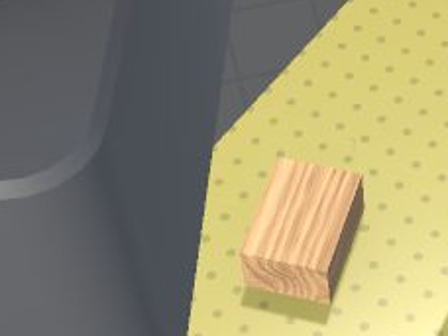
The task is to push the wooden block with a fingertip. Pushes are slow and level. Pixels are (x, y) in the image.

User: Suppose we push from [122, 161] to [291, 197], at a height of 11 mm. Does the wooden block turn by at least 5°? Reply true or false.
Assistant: true

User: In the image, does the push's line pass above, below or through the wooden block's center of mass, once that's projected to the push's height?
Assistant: Above it

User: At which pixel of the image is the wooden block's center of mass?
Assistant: [303, 229]

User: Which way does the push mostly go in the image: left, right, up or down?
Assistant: right
